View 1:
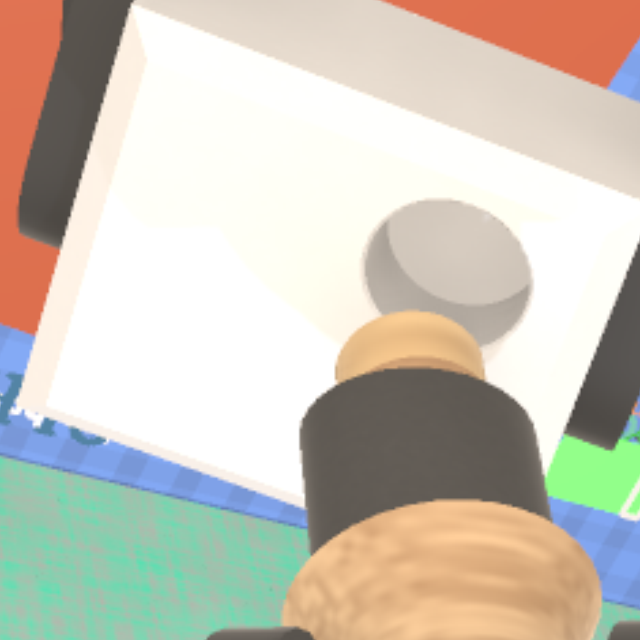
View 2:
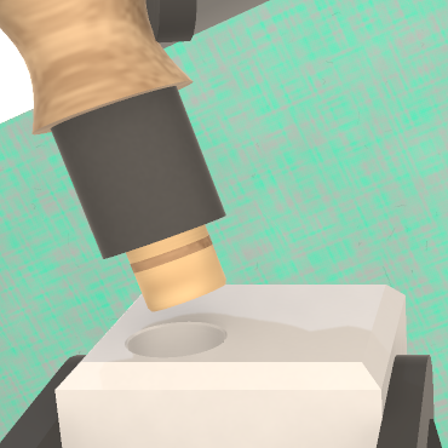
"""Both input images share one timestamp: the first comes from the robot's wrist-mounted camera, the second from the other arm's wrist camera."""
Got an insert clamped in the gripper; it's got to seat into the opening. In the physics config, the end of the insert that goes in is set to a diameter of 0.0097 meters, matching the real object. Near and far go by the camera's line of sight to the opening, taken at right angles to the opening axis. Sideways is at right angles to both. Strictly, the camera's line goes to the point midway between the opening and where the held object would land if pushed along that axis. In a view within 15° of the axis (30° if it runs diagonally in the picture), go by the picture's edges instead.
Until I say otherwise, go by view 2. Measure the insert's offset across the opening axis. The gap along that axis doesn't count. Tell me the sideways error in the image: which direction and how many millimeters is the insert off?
Right, 2 mm
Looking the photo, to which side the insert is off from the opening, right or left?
Right
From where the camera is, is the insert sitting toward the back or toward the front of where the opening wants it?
back
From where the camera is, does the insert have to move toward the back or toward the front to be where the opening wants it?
front
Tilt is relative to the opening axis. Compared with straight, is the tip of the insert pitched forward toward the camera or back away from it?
The tip is pitched forward toward the camera.
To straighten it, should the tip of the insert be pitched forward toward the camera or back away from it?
The tip should be pitched back away from the camera.
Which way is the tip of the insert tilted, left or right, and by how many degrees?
Right, 16 degrees
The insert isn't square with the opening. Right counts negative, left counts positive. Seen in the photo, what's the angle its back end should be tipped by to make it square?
-16°
